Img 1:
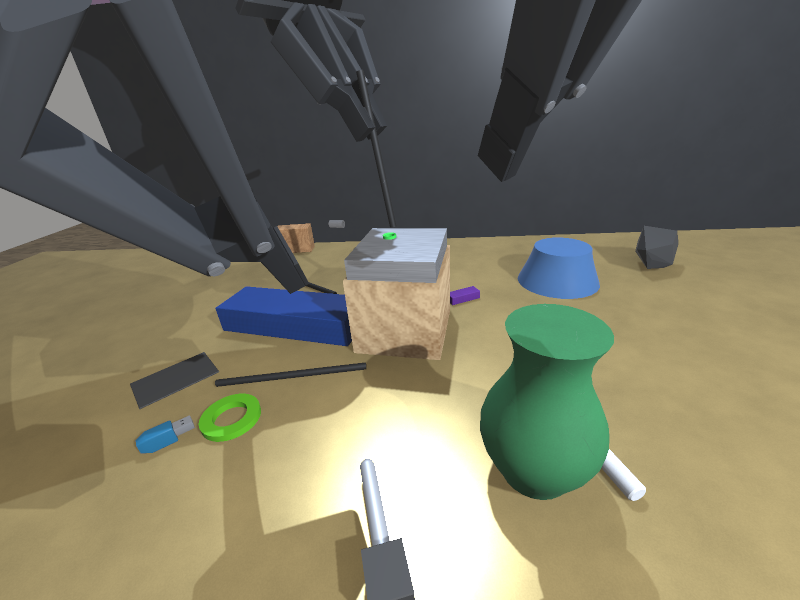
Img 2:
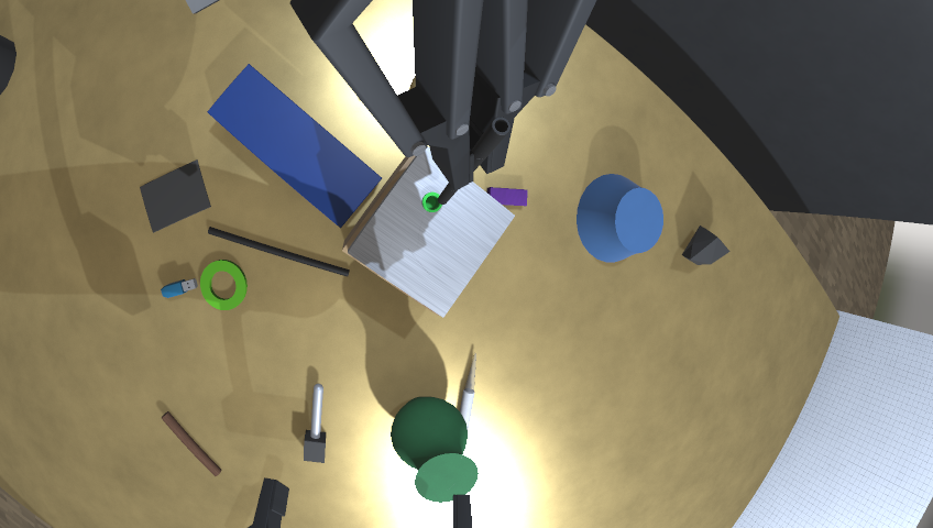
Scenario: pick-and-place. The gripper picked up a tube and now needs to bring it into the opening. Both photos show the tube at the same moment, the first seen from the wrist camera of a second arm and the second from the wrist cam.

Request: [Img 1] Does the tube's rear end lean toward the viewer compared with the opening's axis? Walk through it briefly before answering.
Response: If it were straight, the tube would be seen about 73° from end-on
It's seen about 80° from end-on
Its rear end leans 80 - 73 = 7° away from the viewer, so its tip points toward the viewer
=> no
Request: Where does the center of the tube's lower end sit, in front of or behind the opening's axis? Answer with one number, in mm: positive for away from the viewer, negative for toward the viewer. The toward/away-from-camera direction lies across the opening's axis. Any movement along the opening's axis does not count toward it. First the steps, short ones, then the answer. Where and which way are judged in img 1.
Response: Tip at [393, 226], opening at [389, 234]
Gap along the axis ≈ 6.2 mm
Pushed straight in, it lands at [393, 233]
Its miss has a component of 1.1 px away from the viewer
Scale that way ≈ 0.35 px/mm
Offset = 1.1 / 0.35 = 3.1 mm
=> +3.1
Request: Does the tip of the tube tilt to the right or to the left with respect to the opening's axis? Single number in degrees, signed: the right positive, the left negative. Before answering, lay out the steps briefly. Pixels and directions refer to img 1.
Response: Tip at [393, 226]
50 mm back along its center line: [381, 170]
If it were straight, that would be at [388, 169]
The difference has a component of 7.8 px to the left
At about 1.16 px/mm, that's 7.8 / 1.16 = 6.7 mm
Its rear end leans asin(6.7 / 50) = 8° that way, so its tip points to the right
=> +8
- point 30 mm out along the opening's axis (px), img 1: [386, 201]
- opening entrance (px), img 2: [432, 202]
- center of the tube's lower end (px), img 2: [442, 199]
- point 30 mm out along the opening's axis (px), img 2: [443, 202]
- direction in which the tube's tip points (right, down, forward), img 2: [-0.20, 0.05, 0.98]
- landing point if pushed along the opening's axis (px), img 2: [440, 199]
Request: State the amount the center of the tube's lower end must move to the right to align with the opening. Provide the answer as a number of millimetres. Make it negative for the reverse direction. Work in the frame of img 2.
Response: -4.9
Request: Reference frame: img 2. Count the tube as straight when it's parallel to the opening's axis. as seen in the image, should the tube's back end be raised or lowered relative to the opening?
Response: it should be lowered.
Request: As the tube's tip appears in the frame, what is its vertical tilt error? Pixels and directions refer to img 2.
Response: Tip tilted down
